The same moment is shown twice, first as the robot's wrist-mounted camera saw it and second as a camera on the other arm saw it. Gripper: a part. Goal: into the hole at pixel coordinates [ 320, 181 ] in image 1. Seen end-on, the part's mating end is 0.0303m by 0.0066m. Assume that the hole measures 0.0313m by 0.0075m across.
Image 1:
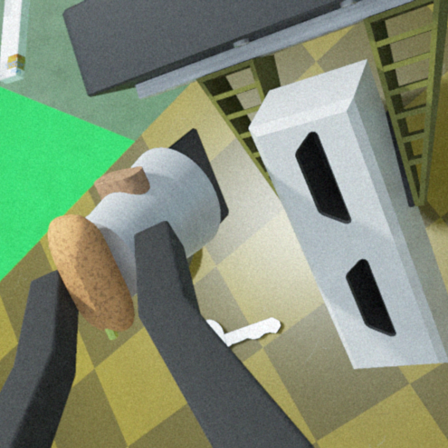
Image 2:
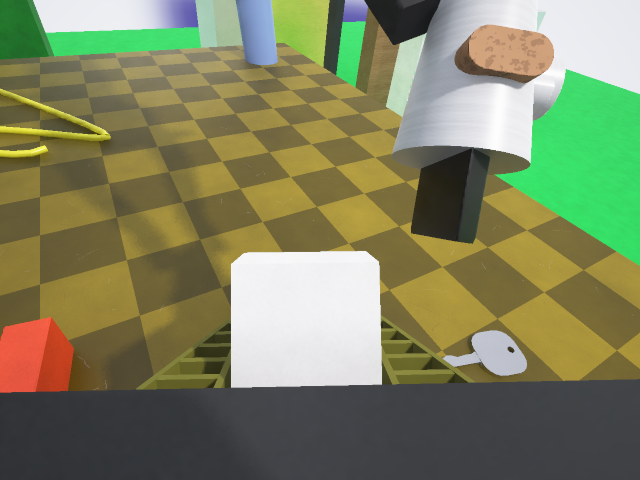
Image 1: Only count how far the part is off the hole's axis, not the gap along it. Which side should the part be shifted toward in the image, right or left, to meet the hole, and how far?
Right, 33 mm

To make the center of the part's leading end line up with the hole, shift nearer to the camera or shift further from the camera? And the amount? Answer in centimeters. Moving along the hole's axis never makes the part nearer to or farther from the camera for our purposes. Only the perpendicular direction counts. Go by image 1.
1.2 cm nearer

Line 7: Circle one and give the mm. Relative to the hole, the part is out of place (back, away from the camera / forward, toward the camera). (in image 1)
Back, away from the camera, 12 mm

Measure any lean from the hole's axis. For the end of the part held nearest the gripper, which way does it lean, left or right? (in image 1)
left

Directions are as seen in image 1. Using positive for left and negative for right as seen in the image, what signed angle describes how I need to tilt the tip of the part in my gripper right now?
11°
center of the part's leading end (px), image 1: [205, 172]
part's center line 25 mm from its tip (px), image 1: [163, 210]
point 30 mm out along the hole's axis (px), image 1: [299, 239]
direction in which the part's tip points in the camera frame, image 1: [0.58, -0.52, 0.63]
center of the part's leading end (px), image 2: [441, 238]
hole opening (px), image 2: [307, 252]
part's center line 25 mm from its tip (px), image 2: [459, 133]
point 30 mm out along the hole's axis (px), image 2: [305, 145]
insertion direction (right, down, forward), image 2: [0.01, 1.00, -0.06]
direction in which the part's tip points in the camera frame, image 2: [-0.15, 0.99, 0.06]
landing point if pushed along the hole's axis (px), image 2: [441, 250]
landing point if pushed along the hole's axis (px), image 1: [208, 167]
